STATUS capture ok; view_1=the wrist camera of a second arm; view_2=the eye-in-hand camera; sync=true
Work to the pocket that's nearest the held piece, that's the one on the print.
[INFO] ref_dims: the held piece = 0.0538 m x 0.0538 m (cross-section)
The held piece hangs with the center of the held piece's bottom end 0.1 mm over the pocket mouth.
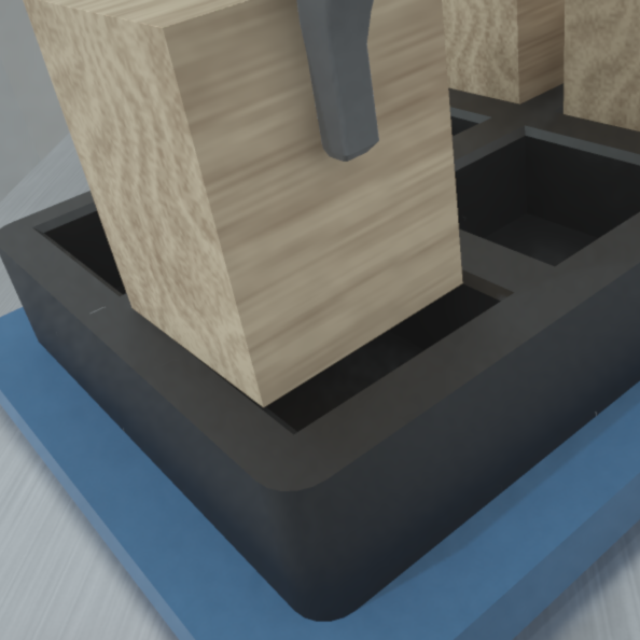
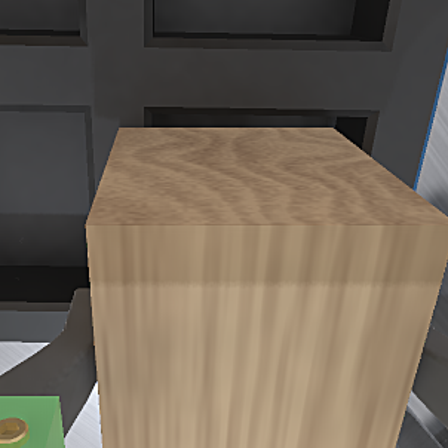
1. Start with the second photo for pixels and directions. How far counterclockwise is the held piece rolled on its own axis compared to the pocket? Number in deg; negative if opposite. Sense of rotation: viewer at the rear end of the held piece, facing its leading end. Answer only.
1
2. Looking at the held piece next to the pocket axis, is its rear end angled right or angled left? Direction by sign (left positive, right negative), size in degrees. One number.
0
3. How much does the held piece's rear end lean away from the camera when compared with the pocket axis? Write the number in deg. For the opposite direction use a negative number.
0
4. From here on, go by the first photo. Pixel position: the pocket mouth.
(322, 304)
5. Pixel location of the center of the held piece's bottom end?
(292, 296)
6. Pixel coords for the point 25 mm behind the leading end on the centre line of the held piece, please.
(270, 195)
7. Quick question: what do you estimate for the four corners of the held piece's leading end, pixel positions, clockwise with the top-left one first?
(132, 308), (312, 217), (462, 283), (263, 407)
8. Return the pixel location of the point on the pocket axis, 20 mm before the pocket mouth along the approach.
(307, 224)
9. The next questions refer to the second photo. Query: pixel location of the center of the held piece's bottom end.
(220, 228)
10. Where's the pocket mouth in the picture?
(251, 221)
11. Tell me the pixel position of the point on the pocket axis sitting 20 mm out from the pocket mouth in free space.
(262, 249)
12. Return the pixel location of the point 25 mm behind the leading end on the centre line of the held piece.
(229, 266)
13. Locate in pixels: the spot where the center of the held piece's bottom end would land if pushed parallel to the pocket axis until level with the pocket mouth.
(220, 228)
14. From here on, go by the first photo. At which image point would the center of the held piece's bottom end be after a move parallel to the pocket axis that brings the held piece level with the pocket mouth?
(292, 296)
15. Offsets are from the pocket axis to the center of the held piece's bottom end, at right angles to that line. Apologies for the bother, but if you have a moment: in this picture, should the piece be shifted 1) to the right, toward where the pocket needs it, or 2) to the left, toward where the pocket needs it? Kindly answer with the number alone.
1
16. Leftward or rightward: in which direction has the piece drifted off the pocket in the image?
Leftward
